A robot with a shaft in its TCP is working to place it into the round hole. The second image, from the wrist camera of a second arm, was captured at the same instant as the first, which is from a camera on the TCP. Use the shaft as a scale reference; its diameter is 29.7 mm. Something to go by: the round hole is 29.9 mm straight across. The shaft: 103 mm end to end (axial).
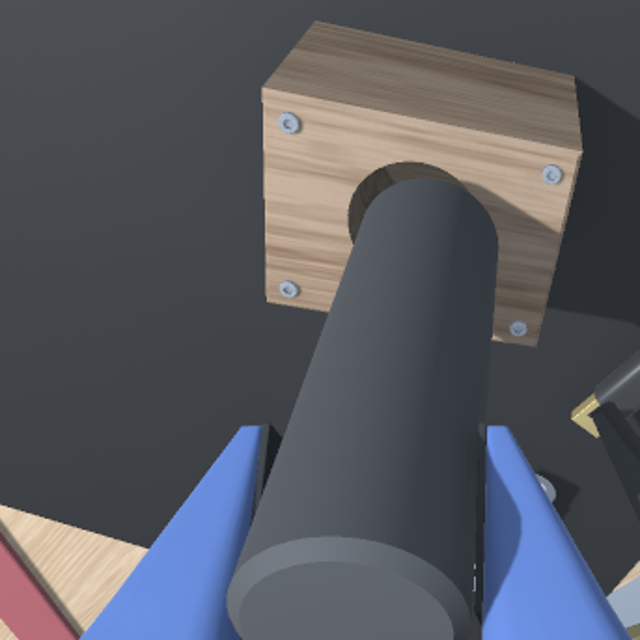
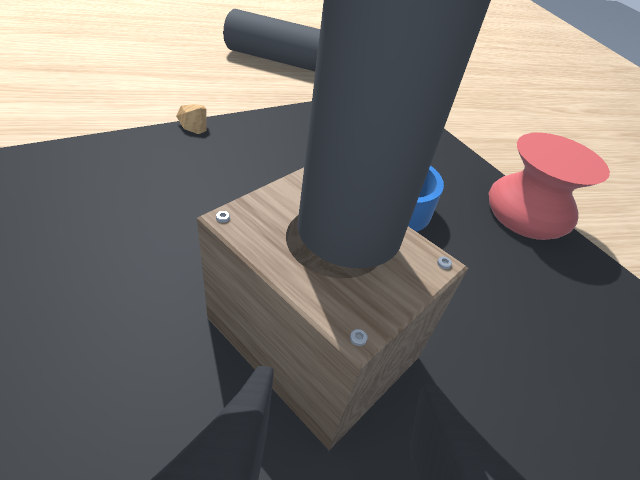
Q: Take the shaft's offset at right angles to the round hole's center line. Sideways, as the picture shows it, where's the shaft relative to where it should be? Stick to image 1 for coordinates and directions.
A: Too far right
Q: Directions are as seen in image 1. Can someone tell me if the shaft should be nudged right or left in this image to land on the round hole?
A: It should be nudged left.
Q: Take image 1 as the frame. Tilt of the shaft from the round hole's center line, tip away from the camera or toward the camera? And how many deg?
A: 0°
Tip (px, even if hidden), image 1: (430, 241)
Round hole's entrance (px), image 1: (415, 228)
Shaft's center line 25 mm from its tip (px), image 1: (418, 300)
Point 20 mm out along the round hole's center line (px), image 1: (404, 272)
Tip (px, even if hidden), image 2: (348, 233)
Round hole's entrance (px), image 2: (336, 239)
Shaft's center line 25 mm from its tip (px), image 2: (366, 160)
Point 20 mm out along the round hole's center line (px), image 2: (347, 185)
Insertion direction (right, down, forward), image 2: [-0.12, 0.70, 0.70]
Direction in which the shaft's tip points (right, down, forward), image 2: [-0.12, 0.70, 0.70]
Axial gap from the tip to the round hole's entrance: 5 mm
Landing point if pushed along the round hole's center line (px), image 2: (345, 246)
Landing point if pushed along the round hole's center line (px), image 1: (432, 230)
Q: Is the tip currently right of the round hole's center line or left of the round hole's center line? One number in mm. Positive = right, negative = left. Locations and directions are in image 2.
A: 3
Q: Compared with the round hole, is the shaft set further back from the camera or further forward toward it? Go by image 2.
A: Further forward
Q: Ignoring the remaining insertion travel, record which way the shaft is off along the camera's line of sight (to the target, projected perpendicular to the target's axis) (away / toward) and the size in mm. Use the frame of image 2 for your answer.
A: Toward, 2 mm
